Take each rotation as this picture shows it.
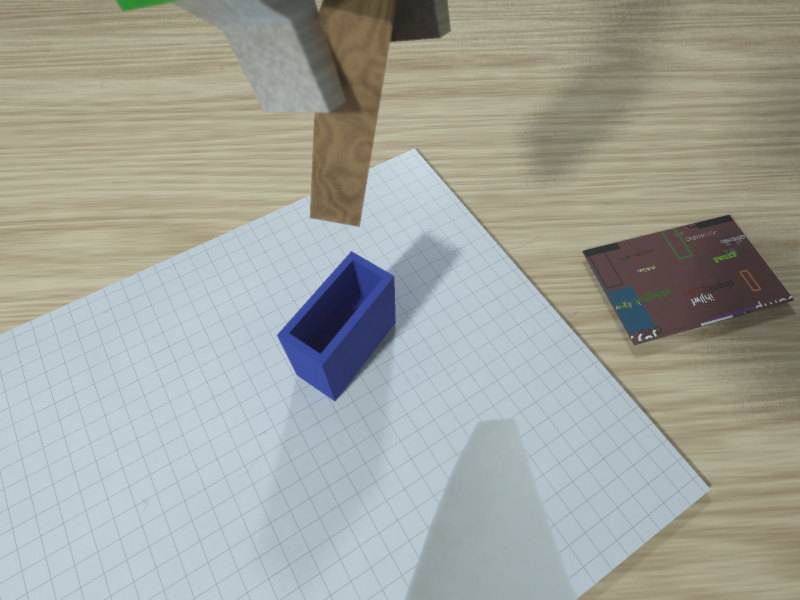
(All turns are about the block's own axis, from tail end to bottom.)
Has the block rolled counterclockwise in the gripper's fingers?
Yes

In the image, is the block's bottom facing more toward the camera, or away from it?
Away
